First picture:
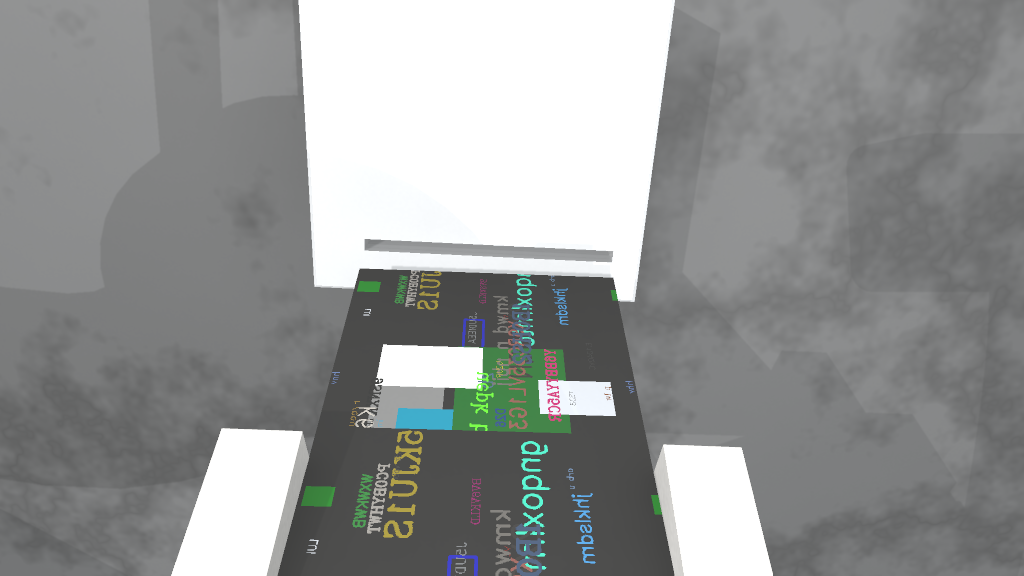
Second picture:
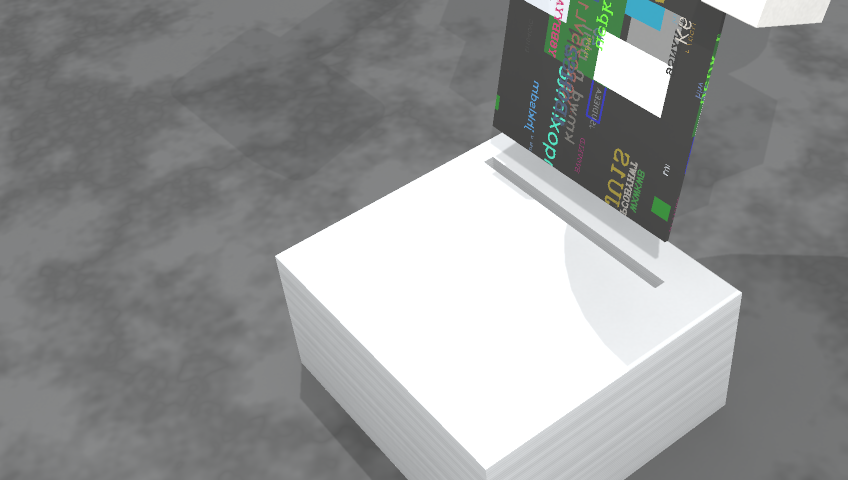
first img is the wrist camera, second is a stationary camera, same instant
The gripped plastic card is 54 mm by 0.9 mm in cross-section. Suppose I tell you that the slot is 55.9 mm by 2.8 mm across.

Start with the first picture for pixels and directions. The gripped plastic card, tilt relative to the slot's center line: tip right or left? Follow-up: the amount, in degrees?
left, 1 degree

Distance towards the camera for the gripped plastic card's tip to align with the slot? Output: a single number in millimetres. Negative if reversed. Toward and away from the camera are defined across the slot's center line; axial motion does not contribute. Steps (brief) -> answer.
The first picture: tip at [487, 274], slot at [489, 250]
The second picture: tip at [573, 180], slot at [568, 217]
Let g be the gap along the axis, d the offset away from the first picture's camera, and s the offset to the right in the first picture
s ≈ -0.2 mm
In the first picture it looks 5.0 mm out along the axis: 0.35 g + 0.94 d = 5.0
In the second picture it looks 8.1 mm out along the axis: 0.74 g + 0.44 d + 0.5 s = 8.1
Solving: g = 10.2 mm, d = 1.5 mm
So: 1.5

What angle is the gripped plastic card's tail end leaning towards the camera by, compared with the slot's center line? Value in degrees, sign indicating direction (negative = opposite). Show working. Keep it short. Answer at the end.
If it were straight, the gripped plastic card would be seen about 22° from end-on
It's seen about 36° from end-on
Its tail end leans 36 - 22 = 14° farther from the camera, so its tip points closer to the camera
So: -14
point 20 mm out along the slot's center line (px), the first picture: [487, 286]
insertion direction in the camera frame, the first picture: [-0.01, -0.40, 0.92]
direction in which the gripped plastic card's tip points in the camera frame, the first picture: [-0.01, -0.60, 0.80]
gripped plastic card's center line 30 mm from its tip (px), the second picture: [598, 52]
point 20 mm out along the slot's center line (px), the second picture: [567, 146]
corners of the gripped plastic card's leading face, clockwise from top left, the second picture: [496, 129], [499, 128], [662, 238], [659, 239]
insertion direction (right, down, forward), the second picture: [0.09, 0.73, 0.68]
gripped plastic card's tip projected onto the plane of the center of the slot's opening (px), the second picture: [573, 215]
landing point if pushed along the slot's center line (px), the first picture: [488, 257]
